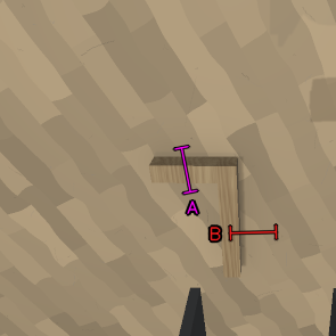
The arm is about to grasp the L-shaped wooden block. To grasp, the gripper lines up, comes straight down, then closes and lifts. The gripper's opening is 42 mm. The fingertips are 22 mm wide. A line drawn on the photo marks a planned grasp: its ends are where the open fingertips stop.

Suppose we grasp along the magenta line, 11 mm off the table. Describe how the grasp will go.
It's held firmly, and lifts cleanly.
